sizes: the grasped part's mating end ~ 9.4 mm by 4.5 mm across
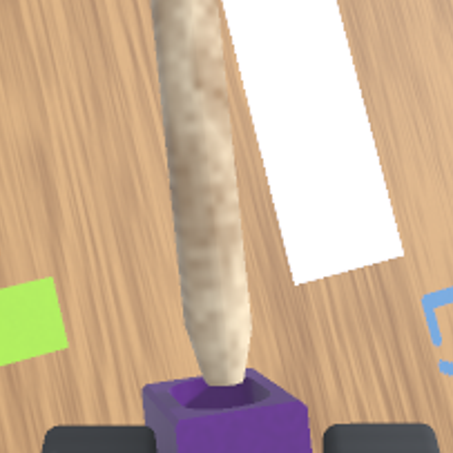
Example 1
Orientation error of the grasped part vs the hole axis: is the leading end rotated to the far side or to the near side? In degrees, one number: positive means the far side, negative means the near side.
0
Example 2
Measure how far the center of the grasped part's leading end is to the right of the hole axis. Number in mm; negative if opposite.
0.4
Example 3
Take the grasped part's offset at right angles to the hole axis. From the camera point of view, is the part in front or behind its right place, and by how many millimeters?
In front, 2.0 mm
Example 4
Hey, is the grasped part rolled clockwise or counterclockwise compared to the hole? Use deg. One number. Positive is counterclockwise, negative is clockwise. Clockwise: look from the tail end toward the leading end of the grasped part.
-5
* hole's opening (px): (218, 391)
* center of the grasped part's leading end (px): (222, 378)
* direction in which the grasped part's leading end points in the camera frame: [0.10, 0.99, -0.02]
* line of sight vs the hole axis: 78°
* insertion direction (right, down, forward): [0.11, 0.99, -0.02]
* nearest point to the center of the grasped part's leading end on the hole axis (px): (216, 373)
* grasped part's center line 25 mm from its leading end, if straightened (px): (187, 49)
